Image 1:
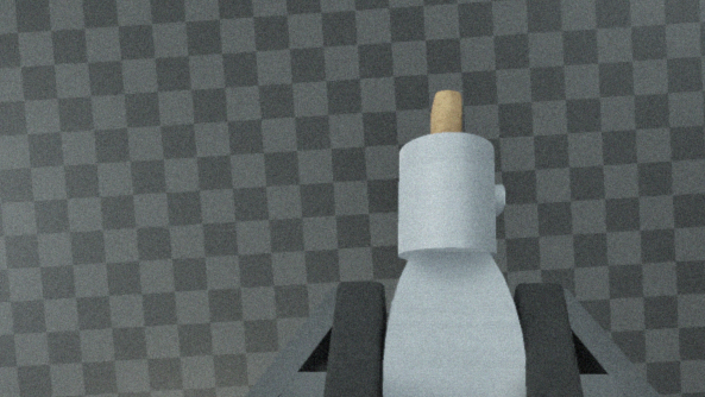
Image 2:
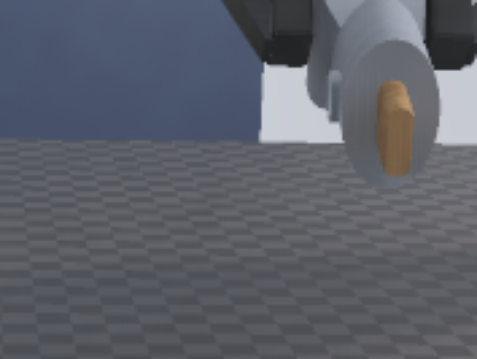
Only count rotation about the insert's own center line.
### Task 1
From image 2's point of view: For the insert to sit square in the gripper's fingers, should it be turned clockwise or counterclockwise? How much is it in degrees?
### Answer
clockwise, 4°

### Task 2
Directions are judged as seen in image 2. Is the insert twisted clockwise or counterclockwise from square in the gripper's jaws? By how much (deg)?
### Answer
counterclockwise, 4°
